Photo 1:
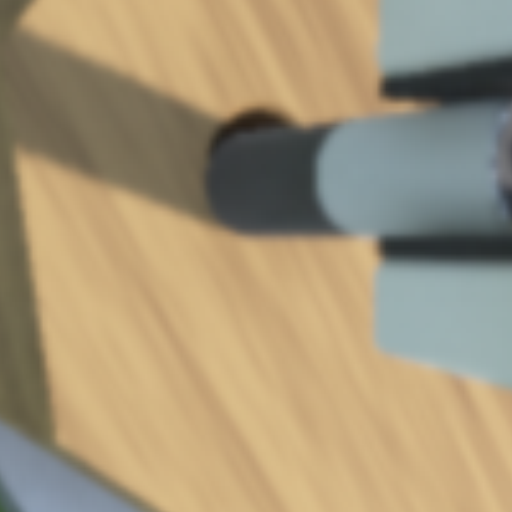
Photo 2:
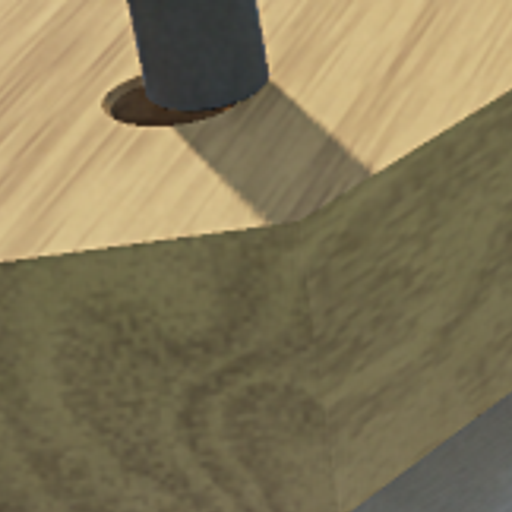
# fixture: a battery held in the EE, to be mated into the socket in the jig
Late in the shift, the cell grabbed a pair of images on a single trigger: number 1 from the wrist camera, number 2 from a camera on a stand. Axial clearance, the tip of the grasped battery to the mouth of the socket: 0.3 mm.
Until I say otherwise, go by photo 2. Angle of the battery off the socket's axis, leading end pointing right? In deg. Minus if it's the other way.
2

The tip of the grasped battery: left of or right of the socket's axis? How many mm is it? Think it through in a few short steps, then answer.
Leading end at (208, 87), socket at (174, 96)
Gap along the axis ≈ 0.3 mm
Pushed straight in, it lands at (209, 90)
Its miss has a component of 35.2 px right
Scale that way ≈ 11.96 px/mm
Offset = 35.2 / 11.96 = 2.9 mm
=> Right, 2.9 mm

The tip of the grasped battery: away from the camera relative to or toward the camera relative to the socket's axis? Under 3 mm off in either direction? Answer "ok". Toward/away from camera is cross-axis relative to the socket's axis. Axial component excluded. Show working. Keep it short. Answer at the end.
Photo 2: leading end at (208, 87), socket at (174, 96)
Photo 1: leading end at (249, 185), socket at (261, 161)
Let g be the gap along the axis, d the offset away from photo 2's camera, and s the offset to the right in photo 2
s ≈ 2.9 mm
In photo 2 it looks 0.3 mm out along the axis: 0.93 g + 0.38 d = 0.3
In photo 1 it looks 2.4 mm across the axis (down is positive): 0.62 d + 0.78 s = 2.4
Solving: g = 0.2 mm, d = 0.2 mm
=> ok

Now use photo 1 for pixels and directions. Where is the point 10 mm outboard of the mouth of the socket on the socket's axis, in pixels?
(314, 160)

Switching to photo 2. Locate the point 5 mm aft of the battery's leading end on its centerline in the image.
(197, 30)

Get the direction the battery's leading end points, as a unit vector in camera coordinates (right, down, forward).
[0.10, 0.77, 0.63]

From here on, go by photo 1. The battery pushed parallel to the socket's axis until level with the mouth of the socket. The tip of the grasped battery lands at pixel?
(247, 185)

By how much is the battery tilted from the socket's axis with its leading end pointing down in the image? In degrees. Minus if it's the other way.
2

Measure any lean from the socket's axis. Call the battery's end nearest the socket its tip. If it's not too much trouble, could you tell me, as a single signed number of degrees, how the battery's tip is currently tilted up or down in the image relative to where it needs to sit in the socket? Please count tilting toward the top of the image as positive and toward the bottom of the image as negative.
-2°
